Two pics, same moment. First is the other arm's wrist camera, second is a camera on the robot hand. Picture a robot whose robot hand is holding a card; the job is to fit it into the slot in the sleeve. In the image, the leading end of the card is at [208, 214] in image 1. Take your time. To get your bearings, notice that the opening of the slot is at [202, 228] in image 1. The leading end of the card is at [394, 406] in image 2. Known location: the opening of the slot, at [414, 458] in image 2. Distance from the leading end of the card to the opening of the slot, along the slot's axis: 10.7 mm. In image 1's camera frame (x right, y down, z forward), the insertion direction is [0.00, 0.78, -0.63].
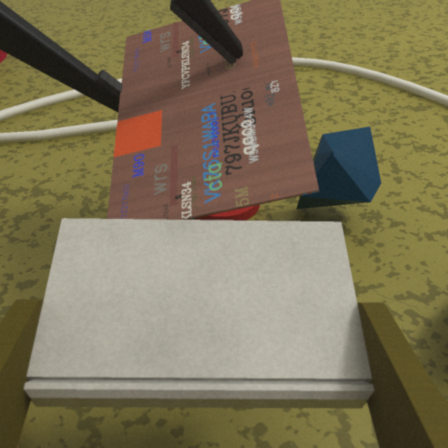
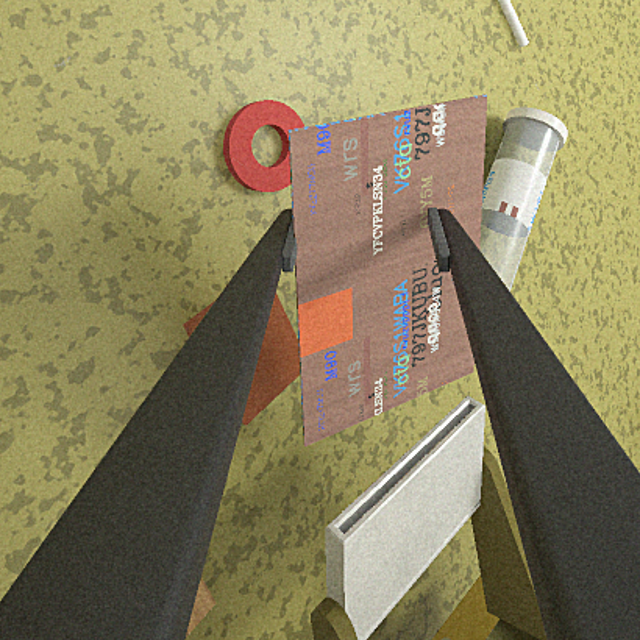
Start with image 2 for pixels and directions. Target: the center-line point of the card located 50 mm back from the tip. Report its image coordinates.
[395, 246]
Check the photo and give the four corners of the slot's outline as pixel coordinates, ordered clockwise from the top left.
[338, 525], [469, 401], [475, 405], [344, 531]
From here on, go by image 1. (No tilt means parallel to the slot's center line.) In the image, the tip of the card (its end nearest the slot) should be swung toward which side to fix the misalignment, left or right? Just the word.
left
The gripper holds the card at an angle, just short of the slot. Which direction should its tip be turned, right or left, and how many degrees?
Left, 2 degrees
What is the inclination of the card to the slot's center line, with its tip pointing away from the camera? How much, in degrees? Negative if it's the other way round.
1
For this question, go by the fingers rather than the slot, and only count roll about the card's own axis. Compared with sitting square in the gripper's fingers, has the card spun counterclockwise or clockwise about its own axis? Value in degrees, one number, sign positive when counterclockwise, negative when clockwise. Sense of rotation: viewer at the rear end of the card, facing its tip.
28
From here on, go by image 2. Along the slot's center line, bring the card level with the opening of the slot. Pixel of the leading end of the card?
[394, 438]
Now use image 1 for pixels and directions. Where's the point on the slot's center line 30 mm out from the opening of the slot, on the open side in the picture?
[203, 135]
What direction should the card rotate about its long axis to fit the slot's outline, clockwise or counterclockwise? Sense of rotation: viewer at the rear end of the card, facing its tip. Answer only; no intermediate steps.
Counterclockwise
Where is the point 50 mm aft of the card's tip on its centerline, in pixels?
[203, 83]
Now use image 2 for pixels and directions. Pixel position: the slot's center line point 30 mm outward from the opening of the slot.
[416, 363]
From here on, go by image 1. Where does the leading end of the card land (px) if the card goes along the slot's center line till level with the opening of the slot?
[207, 250]
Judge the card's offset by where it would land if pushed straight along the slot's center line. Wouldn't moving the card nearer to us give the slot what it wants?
Yes
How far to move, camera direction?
8 mm toward the camera.
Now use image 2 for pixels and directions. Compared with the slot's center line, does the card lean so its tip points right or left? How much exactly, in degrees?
0 deg
